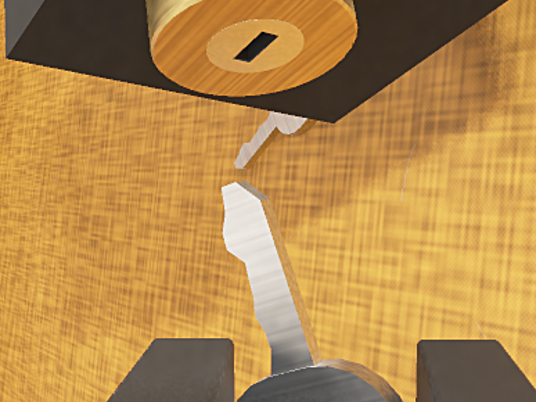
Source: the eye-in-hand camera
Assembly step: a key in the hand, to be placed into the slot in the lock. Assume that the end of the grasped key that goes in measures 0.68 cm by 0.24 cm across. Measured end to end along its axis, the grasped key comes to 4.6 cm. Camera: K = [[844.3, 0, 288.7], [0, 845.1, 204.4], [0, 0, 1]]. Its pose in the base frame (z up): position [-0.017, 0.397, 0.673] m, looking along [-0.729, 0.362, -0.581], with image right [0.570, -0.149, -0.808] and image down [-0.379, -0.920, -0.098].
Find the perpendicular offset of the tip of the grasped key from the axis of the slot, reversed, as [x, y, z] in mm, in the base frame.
[1.1, 0.0, -5.3]
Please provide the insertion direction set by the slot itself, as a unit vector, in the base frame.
[0.02, 1.00, 0.00]
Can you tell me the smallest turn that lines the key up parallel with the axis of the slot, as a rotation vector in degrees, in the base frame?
[-18, 0, 7]
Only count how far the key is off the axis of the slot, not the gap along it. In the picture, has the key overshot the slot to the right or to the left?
It has overshot to the left.
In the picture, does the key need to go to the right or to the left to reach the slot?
It needs to go to the right.
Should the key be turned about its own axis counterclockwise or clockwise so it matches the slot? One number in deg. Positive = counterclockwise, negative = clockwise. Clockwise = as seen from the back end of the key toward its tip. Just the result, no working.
+23
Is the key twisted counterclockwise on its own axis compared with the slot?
no
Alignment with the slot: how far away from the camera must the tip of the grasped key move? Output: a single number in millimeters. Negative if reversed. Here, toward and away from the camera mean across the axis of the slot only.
+2.2
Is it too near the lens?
Yes
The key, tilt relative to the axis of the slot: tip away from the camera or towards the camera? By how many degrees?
towards, 17°
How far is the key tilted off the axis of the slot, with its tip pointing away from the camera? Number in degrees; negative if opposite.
-17
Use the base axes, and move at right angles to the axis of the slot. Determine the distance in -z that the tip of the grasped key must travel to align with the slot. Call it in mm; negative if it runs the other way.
+5.3
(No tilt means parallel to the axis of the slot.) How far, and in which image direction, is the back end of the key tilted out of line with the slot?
10° to the right
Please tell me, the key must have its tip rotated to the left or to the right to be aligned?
To the right.
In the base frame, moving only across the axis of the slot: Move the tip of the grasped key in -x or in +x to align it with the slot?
+x
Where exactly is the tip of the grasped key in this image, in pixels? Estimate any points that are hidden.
(233, 184)
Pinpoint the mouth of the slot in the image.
(255, 47)
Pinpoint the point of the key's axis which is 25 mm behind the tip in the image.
(299, 386)
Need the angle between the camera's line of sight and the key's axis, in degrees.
84°
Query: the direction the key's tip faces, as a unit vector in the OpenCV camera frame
[-0.31, -0.95, 0.05]
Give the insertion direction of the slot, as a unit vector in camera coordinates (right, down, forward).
[-0.14, -0.93, 0.35]
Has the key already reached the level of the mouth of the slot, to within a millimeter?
no
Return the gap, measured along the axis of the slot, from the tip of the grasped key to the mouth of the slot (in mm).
19.5 mm
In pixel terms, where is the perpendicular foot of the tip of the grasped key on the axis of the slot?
(275, 185)
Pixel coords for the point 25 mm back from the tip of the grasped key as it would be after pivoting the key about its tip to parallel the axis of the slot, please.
(260, 396)
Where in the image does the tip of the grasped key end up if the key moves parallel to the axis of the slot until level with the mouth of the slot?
(215, 42)
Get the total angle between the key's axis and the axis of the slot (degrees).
20°
